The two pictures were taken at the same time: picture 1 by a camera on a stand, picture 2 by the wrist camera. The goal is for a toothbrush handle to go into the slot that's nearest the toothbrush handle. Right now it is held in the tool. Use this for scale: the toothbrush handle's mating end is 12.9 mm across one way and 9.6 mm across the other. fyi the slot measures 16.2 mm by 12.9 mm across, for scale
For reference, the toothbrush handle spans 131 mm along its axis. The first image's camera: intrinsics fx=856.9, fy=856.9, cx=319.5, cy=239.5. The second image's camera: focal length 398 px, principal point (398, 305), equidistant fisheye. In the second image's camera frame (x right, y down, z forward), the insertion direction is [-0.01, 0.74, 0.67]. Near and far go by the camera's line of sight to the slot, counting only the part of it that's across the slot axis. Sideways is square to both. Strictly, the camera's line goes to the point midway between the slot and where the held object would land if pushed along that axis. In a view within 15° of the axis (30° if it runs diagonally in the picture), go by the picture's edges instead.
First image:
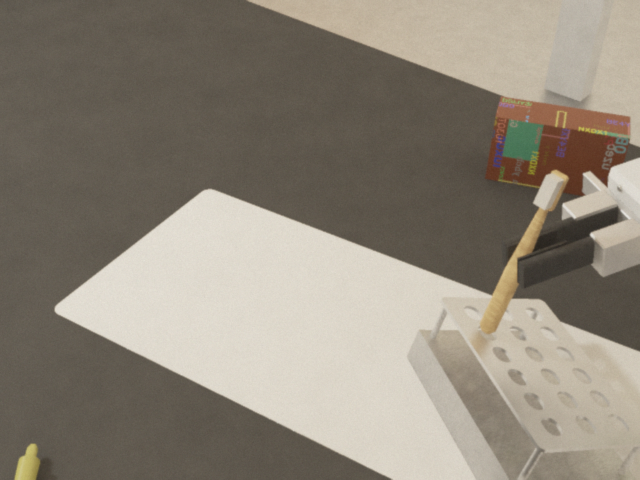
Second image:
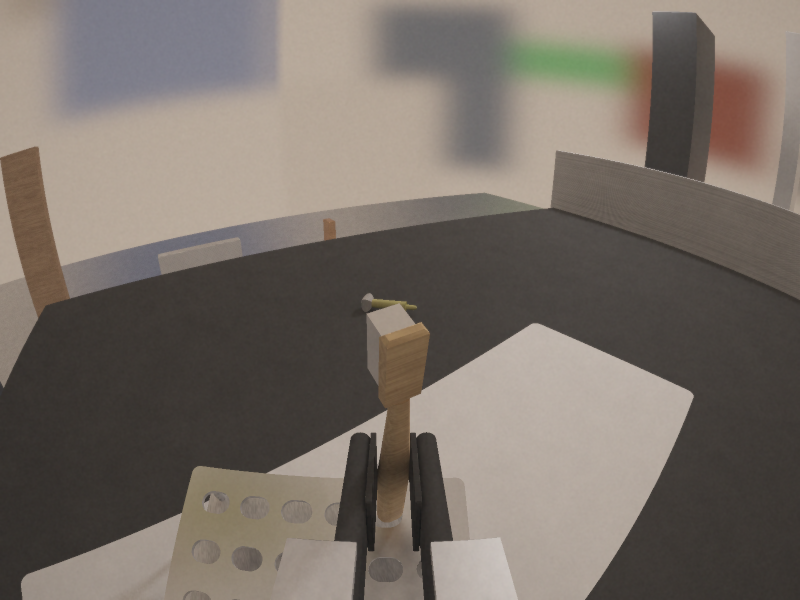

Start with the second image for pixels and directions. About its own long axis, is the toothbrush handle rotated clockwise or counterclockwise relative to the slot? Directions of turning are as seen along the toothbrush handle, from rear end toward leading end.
Counterclockwise
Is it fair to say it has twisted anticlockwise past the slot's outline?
Yes
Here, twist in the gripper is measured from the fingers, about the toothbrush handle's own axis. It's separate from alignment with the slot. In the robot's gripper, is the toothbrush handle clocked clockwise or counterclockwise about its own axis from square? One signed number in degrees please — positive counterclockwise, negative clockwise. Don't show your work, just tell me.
27
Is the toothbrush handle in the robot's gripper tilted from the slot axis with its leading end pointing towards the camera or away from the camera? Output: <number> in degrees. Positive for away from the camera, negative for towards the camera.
0
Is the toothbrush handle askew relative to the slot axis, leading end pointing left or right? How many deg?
2° left
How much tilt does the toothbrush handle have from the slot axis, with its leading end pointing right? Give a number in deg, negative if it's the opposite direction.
-2
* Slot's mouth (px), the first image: (487, 333)
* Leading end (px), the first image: (485, 331)
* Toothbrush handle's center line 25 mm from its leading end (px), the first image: (498, 303)
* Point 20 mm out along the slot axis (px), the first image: (498, 311)
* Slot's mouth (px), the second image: (385, 515)
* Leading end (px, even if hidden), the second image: (389, 514)
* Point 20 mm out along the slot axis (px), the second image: (385, 502)
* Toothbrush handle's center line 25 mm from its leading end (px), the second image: (391, 498)
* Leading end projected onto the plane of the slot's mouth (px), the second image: (389, 514)
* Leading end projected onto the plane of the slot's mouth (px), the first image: (485, 331)
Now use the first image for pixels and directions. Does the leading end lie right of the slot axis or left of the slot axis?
Left
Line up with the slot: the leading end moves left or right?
Right
